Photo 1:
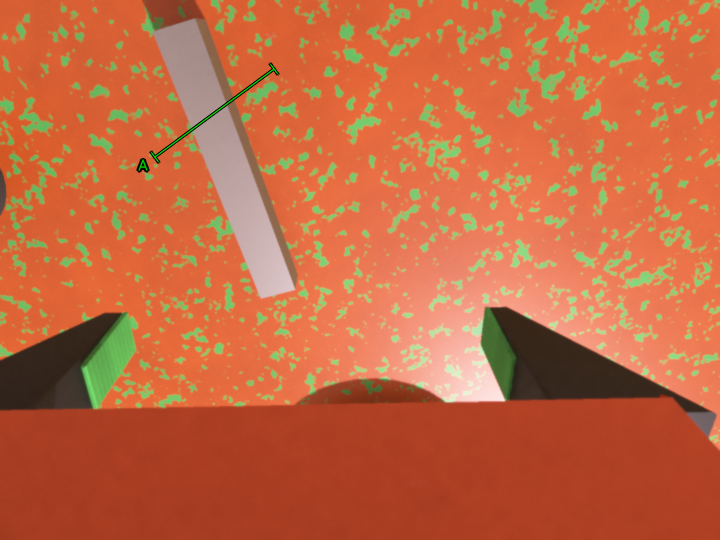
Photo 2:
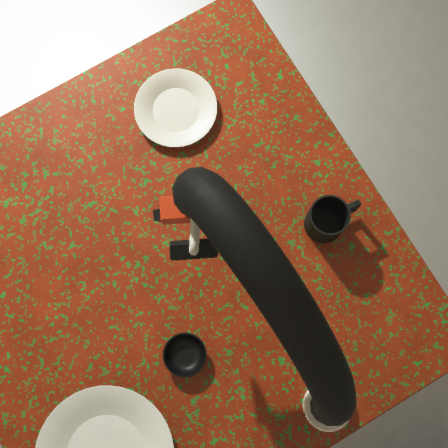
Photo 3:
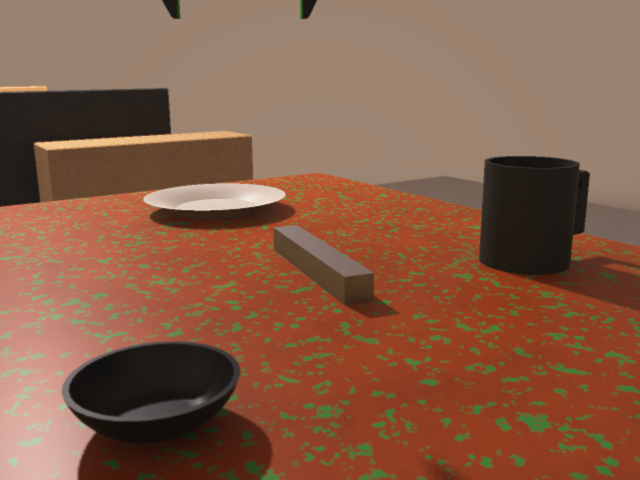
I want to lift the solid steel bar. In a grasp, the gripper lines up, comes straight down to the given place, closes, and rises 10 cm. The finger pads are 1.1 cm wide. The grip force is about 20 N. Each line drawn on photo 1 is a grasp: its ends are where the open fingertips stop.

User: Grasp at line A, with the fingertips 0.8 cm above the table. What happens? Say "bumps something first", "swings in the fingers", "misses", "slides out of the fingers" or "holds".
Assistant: swings in the fingers
